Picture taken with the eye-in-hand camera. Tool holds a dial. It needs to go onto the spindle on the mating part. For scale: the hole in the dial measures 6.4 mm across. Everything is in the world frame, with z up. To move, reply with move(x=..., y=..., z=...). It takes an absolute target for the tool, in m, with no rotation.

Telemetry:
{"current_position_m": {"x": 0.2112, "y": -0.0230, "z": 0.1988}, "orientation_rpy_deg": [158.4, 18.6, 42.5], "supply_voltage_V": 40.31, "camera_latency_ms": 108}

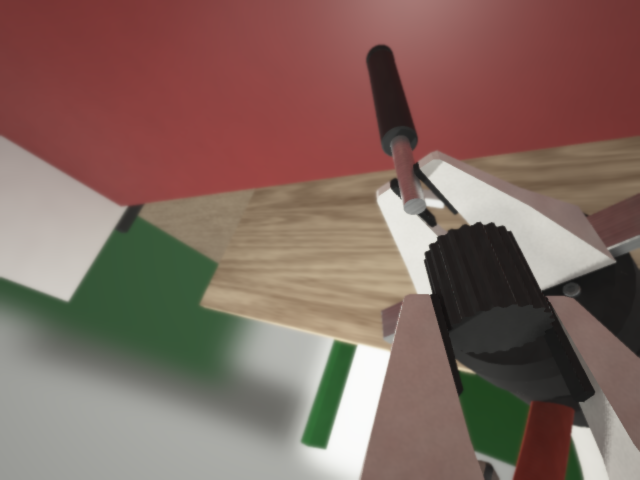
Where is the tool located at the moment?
{"x": 0.2112, "y": -0.0230, "z": 0.1988}
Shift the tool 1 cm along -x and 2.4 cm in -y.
move(x=0.2012, y=-0.0470, z=0.1988)
